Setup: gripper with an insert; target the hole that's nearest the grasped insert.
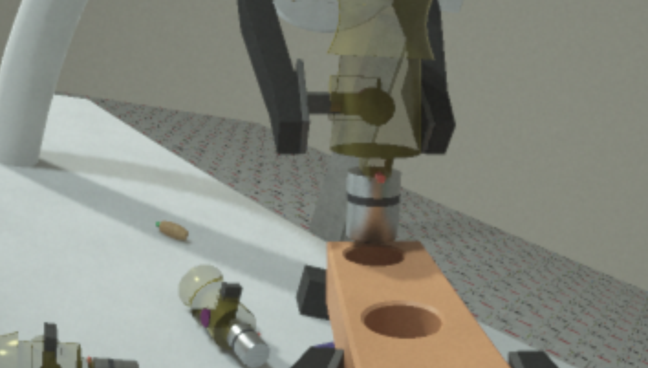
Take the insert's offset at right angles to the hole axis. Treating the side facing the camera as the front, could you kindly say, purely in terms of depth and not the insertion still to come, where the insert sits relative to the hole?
Behind it
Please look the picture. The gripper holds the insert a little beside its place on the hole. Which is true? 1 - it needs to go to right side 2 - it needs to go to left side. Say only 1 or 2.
1
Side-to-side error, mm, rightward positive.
-1 mm
